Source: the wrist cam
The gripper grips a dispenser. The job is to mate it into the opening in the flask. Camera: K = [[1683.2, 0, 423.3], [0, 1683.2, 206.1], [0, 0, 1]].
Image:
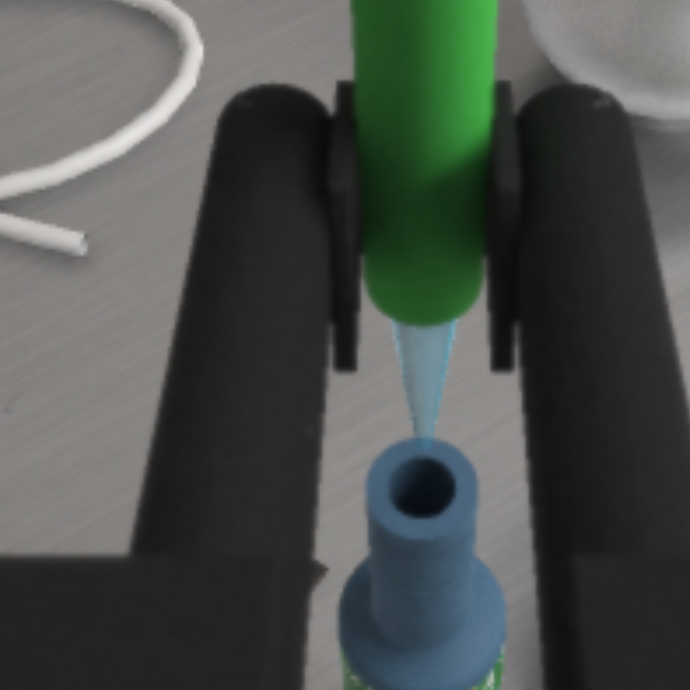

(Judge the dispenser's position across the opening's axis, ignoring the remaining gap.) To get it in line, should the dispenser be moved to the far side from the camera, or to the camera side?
To the far side from the camera, 1.0 mm.
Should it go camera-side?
No.
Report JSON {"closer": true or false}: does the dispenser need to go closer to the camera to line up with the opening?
{"closer": false}
